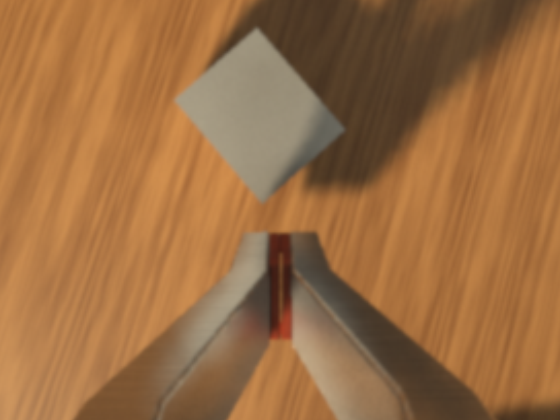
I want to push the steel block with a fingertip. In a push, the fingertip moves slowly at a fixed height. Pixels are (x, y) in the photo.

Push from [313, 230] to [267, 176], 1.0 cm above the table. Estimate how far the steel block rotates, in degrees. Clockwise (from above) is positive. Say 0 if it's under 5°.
24
